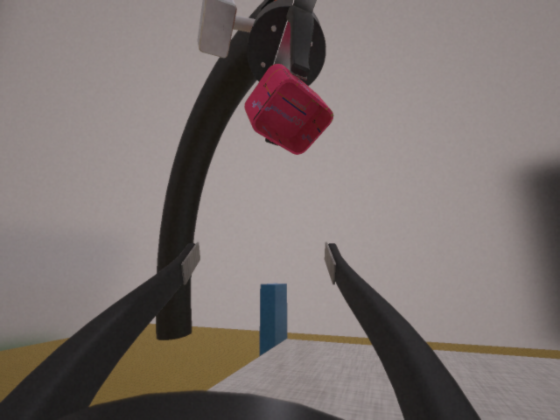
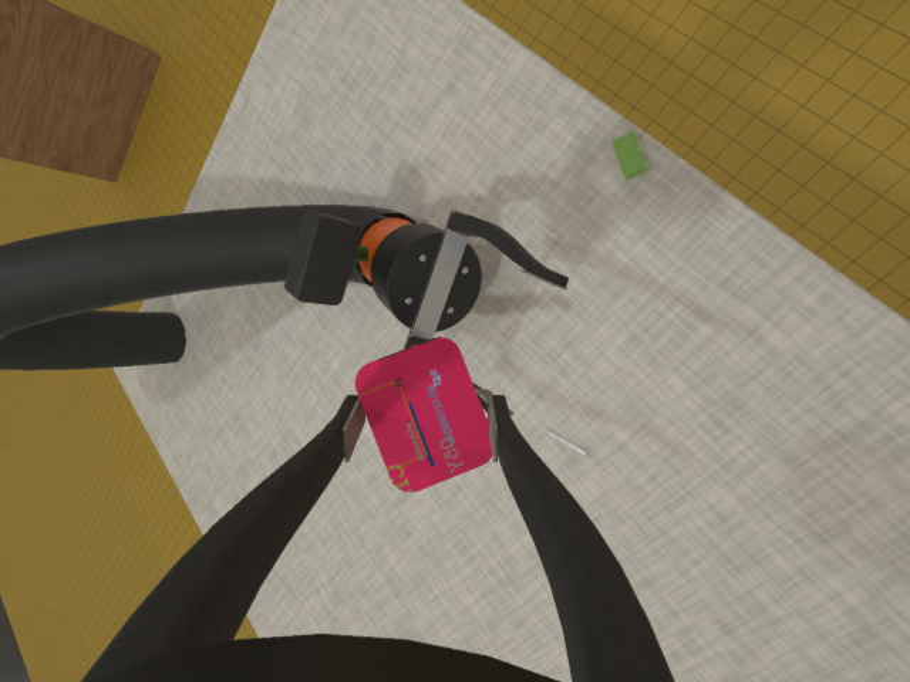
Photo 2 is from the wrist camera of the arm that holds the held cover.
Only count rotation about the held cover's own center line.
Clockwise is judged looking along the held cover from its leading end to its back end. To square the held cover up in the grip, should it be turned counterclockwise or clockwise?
counterclockwise

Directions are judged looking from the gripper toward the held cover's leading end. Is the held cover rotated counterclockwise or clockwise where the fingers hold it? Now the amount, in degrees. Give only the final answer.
counterclockwise, 21.0°

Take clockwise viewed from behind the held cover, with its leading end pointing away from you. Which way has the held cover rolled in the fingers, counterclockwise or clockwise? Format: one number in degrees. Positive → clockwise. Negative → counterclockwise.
-21.0
